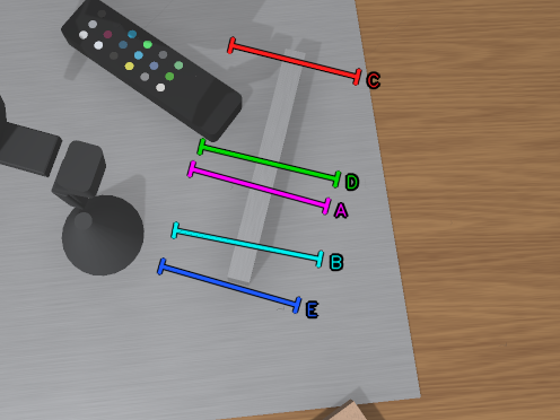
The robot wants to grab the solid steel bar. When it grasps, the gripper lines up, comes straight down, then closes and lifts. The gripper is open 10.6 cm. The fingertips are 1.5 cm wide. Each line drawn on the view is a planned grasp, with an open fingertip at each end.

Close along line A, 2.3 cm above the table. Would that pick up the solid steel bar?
Yes
